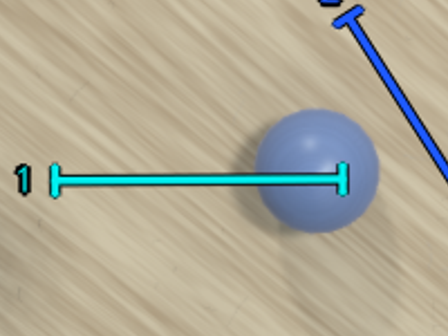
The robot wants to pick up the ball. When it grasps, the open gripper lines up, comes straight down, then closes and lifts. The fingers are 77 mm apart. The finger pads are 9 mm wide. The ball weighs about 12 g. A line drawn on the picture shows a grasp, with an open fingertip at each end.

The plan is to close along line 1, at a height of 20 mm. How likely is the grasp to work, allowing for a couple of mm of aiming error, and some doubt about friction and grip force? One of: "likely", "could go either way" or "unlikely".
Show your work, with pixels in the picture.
Open fingertips: (55, 180) and (342, 179)
Way in: a finger hits the ball at (341, 183).
Answer: unlikely
